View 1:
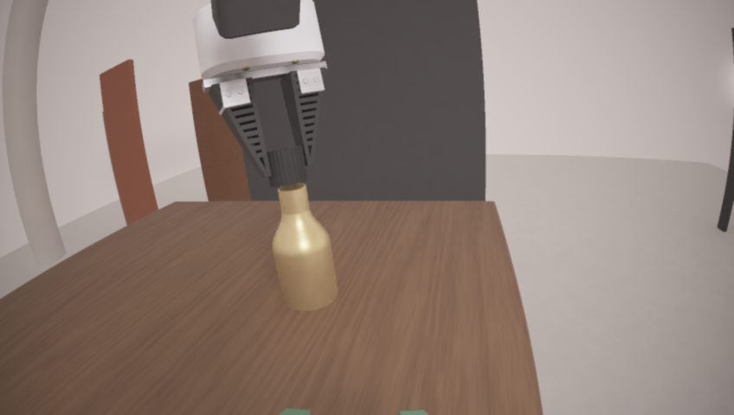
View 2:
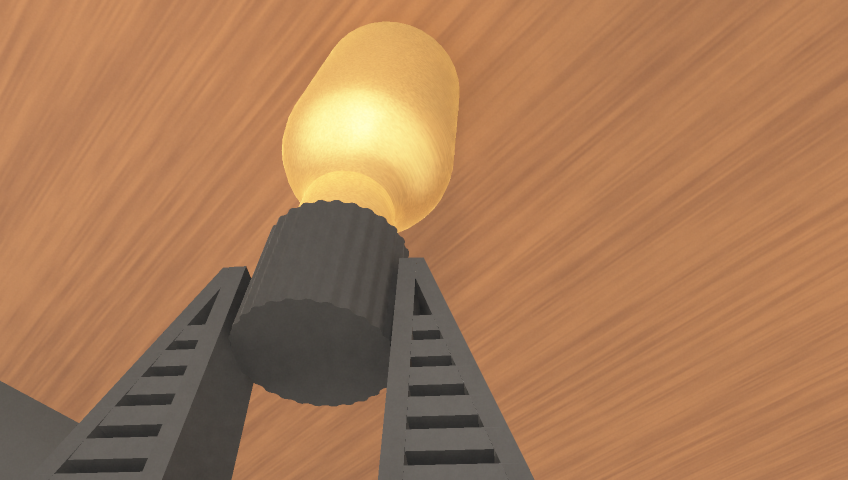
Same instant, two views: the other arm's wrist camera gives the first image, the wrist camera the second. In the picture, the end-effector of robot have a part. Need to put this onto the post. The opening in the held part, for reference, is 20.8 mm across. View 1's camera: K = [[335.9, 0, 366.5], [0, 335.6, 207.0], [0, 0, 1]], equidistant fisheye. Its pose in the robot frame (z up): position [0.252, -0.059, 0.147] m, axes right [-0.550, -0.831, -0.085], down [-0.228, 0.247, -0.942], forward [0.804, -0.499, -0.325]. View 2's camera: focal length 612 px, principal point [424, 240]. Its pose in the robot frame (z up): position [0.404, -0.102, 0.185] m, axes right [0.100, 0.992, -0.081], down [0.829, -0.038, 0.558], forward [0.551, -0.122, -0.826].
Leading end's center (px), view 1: [289, 182]
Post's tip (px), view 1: [291, 186]
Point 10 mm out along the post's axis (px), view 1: [289, 173]
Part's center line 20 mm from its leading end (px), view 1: [283, 154]
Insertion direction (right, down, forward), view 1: [0.08, 0.94, 0.33]
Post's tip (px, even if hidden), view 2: [332, 257]
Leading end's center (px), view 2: [339, 256]
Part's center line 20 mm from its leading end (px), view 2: [317, 339]
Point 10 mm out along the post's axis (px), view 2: [321, 289]
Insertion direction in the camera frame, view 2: [0.08, -0.56, 0.83]
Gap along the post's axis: 4 mm
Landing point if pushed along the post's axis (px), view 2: [343, 244]
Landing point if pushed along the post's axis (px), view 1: [289, 188]
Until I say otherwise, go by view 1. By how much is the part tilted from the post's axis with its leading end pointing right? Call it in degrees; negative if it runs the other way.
2
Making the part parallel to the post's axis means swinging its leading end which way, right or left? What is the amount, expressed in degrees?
Left, 2°
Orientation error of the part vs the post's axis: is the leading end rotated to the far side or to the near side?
Near side
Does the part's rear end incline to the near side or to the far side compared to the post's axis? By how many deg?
Far side, 6°
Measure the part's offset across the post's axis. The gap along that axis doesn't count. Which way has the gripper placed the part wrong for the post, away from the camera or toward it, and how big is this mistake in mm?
Toward the camera, 4 mm.
